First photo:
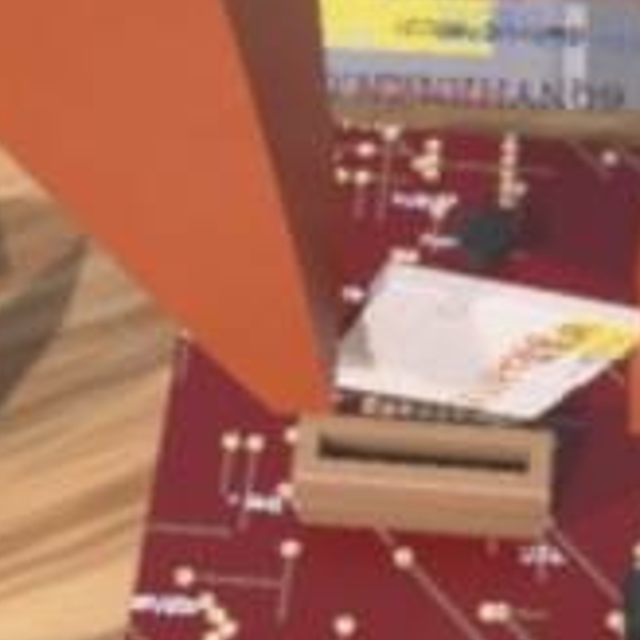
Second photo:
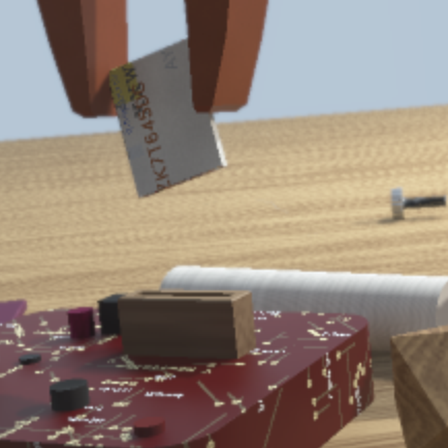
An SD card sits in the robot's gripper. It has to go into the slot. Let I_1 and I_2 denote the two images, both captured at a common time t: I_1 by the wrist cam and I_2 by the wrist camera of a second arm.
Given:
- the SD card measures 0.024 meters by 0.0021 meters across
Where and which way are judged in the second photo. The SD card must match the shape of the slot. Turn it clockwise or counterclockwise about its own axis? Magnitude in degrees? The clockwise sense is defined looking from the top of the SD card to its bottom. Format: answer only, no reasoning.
clockwise, 1°

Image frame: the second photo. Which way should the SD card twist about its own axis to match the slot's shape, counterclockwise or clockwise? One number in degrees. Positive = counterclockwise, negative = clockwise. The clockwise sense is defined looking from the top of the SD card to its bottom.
-1

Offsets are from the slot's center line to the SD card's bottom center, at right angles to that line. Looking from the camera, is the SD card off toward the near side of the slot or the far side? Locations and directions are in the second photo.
Far side

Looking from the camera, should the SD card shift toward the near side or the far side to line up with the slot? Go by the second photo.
Near side

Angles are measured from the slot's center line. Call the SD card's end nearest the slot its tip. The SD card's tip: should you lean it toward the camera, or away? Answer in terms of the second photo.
away

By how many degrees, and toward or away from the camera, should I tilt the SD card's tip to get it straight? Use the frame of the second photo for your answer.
19 degrees, away from the camera.

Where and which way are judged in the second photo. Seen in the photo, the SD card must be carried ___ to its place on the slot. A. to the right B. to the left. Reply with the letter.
B

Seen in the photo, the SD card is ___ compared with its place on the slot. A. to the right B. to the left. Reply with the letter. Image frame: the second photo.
A

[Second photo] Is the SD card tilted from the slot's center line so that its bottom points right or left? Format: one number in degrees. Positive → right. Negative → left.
9
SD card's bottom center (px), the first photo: (422,390)
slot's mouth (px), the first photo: (423,452)
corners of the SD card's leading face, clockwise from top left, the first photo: (310,361), (531,399), (530,418), (308,380)
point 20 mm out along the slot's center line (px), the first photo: (422,373)
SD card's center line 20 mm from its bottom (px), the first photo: (481,337)
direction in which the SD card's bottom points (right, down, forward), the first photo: [-0.31, 0.23, 0.92]
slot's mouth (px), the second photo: (183,294)
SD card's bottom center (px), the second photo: (182,182)
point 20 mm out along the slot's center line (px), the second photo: (175,210)
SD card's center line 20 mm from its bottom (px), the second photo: (161,102)
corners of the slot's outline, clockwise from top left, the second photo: (133,295), (141,291), (235,293), (227,297)
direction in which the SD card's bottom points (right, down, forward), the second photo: [0.29, 0.95, -0.14]
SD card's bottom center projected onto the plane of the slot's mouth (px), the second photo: (193,288)
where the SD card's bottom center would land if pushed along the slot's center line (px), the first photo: (424,491)

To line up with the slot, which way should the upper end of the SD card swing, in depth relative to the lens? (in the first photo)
Away from the lens

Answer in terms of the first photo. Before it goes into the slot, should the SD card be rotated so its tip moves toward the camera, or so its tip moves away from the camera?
It should be rotated so its tip moves toward the camera.
